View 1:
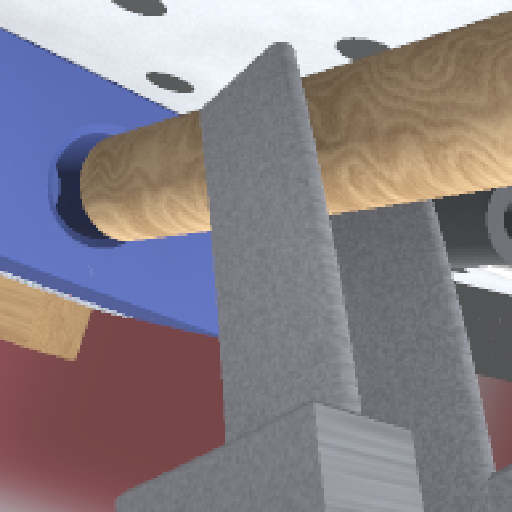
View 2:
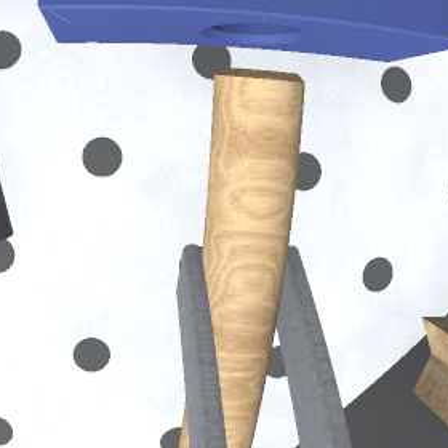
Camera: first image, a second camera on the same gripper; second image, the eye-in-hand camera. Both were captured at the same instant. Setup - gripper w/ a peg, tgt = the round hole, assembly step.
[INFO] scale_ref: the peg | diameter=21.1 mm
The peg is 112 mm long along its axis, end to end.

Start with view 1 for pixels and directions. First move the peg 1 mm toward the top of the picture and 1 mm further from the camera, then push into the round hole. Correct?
No. Tilt the peg's rear end 6° toward the bottom of the picture and 4° nearer to the camera, pivoting on its tip. Then make that move, and slide it straight in.
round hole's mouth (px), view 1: (104, 185)
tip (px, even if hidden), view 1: (120, 188)
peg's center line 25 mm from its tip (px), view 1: (198, 172)
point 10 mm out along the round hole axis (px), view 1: (128, 185)
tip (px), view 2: (260, 70)
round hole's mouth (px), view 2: (256, 34)
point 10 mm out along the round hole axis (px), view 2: (256, 76)
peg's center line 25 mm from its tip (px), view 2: (252, 176)
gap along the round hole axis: 8 mm
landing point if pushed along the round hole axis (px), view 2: (259, 33)
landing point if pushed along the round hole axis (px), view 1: (100, 188)
